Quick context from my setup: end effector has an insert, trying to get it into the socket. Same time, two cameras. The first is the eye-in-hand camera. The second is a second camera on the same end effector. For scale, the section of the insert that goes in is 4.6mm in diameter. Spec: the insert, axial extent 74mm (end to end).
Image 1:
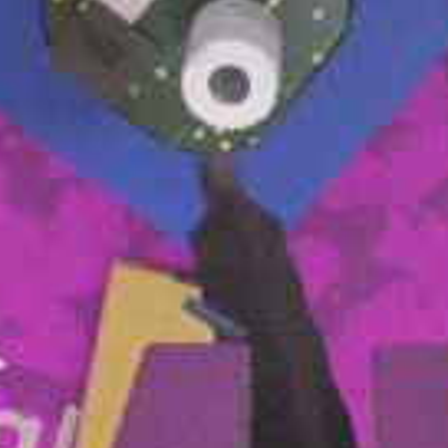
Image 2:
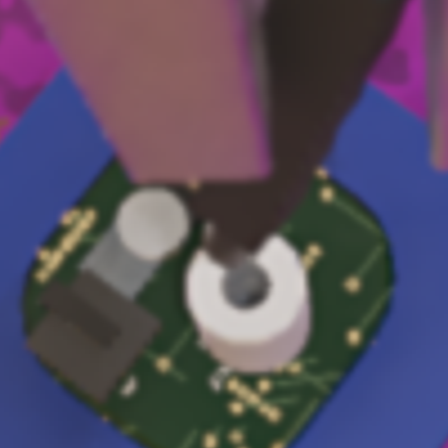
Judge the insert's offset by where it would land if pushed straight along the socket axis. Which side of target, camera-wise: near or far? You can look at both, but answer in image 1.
Far.

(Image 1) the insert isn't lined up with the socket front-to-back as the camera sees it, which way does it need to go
forward, toward the camera

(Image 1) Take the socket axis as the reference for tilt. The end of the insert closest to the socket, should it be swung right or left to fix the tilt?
It should be swung right.
